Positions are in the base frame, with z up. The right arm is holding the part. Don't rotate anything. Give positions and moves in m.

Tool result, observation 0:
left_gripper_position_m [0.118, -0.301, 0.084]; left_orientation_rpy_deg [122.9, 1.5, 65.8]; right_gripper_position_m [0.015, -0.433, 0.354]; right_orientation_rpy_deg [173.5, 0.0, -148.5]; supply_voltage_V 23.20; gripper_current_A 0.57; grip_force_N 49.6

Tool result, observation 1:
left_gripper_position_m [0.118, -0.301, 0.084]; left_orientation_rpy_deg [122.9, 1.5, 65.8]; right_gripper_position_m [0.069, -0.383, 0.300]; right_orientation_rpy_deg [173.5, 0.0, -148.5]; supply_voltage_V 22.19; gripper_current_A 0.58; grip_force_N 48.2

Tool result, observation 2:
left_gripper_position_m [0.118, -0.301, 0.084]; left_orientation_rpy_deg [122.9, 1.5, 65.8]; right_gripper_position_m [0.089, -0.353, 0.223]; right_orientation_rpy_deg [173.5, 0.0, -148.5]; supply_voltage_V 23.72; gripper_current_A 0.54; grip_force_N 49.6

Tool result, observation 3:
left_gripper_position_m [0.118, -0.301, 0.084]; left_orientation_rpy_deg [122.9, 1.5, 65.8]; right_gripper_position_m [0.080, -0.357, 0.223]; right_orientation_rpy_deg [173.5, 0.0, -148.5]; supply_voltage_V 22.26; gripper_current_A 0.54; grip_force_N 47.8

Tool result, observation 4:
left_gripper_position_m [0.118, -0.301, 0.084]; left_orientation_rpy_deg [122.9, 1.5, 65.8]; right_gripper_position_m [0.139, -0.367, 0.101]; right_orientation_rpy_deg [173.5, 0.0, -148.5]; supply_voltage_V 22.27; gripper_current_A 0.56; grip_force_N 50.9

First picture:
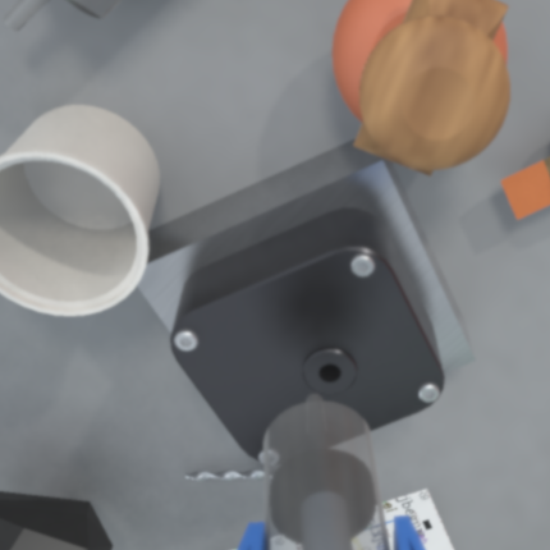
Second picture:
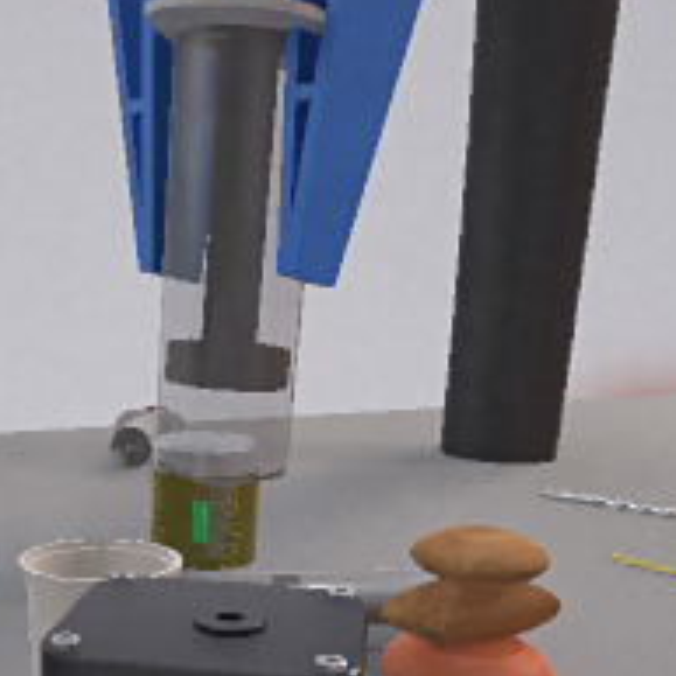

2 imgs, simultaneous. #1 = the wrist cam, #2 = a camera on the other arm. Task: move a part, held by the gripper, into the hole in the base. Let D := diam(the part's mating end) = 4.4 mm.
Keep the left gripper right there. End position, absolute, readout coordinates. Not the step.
[0.118, -0.301, 0.084]

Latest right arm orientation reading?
[173.5, 0.0, -148.5]
